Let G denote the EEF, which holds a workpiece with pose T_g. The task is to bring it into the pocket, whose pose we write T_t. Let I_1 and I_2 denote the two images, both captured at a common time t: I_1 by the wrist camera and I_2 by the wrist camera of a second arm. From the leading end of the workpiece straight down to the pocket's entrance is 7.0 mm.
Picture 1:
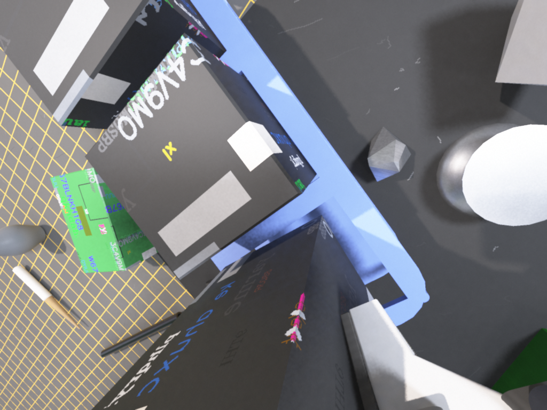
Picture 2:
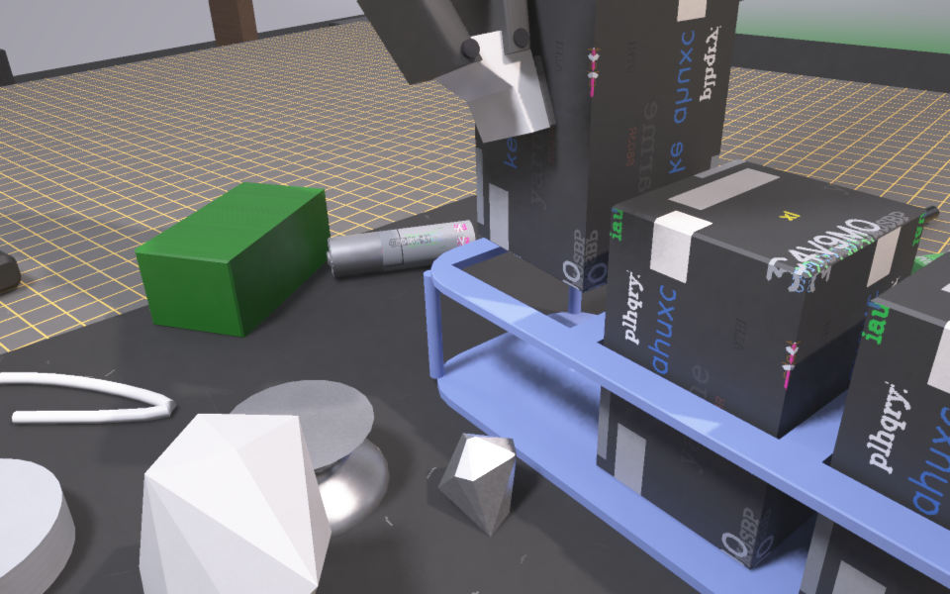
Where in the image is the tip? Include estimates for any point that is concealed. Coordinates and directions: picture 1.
[300, 290]
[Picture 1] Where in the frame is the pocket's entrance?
[318, 276]
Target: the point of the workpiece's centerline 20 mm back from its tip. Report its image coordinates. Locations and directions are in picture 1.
[293, 321]
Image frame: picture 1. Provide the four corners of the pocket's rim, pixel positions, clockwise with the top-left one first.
[240, 258], [333, 196], [408, 298], [305, 343]
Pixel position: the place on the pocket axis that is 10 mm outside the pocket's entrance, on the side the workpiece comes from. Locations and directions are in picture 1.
[316, 288]
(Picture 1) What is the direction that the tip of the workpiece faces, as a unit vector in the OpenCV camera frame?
[0.25, -0.23, 0.94]
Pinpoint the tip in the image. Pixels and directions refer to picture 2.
[590, 241]
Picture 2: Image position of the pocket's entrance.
[569, 267]
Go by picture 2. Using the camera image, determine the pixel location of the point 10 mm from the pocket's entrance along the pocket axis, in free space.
[570, 238]
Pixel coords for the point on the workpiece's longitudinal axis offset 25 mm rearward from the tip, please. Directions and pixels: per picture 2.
[593, 166]
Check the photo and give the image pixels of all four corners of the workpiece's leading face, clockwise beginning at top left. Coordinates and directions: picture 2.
[481, 236], [595, 201], [704, 247], [583, 292]
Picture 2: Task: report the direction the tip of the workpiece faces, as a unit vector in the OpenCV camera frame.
[0.03, 0.88, 0.47]
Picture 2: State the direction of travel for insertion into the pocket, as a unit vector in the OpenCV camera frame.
[0.03, 0.88, 0.47]
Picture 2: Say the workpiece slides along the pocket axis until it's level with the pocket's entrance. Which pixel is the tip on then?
[589, 261]
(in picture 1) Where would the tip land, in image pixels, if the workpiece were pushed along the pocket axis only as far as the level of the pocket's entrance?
[303, 282]
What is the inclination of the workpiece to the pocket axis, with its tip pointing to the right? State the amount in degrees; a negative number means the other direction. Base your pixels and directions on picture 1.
0.0
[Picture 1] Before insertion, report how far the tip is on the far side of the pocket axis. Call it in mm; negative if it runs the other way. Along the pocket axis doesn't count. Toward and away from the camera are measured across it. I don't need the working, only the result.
4.7
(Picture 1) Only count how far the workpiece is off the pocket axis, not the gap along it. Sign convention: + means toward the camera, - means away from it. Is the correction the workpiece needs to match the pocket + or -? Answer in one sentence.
The correction is +.
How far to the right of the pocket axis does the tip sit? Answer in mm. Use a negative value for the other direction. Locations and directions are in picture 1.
-6.1
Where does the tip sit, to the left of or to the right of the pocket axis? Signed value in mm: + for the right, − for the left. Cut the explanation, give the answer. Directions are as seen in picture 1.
-6.1
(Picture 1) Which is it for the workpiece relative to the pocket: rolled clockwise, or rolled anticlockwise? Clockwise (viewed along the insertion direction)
clockwise
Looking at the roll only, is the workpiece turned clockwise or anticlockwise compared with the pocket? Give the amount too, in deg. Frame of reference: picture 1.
4.6 deg clockwise
